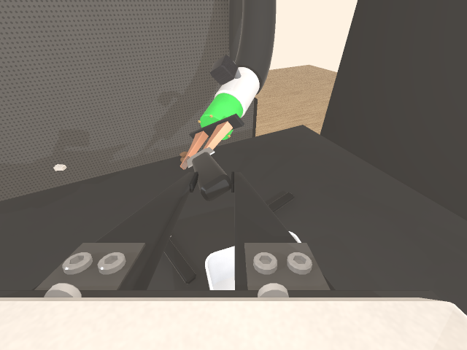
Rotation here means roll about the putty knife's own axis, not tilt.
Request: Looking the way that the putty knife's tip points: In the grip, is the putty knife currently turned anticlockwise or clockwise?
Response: Anticlockwise

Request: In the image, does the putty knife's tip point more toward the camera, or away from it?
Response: Away
